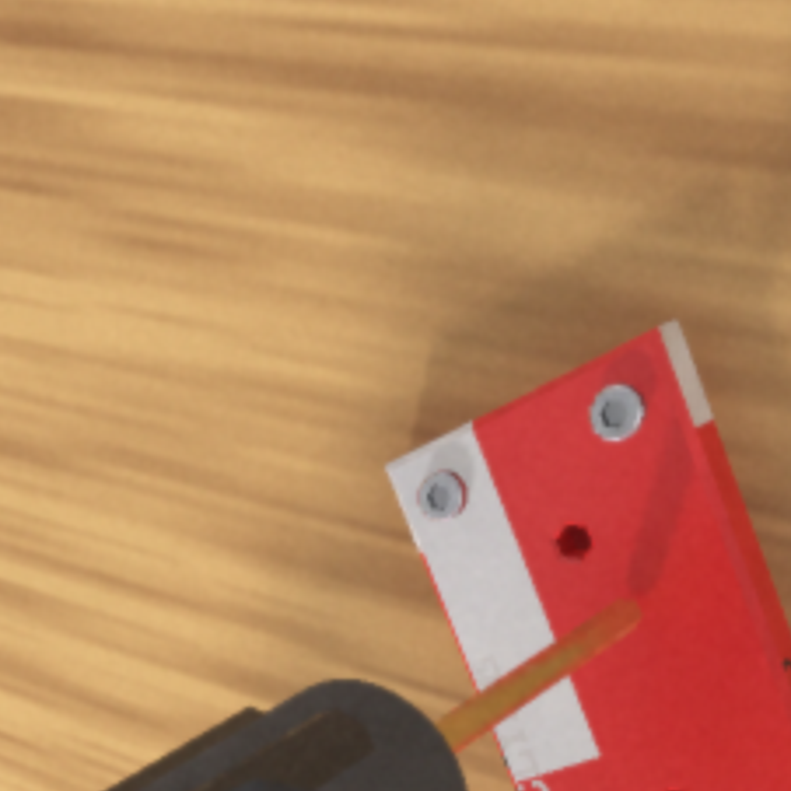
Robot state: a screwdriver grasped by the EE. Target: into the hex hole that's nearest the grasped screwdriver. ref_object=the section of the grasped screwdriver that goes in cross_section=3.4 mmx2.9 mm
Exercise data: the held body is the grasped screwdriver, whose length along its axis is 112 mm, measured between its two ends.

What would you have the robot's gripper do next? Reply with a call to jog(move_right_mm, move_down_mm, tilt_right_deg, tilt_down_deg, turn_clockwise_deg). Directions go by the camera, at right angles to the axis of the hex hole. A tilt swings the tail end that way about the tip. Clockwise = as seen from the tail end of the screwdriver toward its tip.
jog(-7.2, -5.4, 5, -6, 5)
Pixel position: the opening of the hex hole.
[572, 542]
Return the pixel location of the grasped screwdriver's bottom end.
[627, 613]
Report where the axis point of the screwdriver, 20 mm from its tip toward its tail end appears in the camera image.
[523, 684]
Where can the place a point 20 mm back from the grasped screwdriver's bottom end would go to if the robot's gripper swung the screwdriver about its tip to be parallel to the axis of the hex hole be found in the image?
[546, 668]
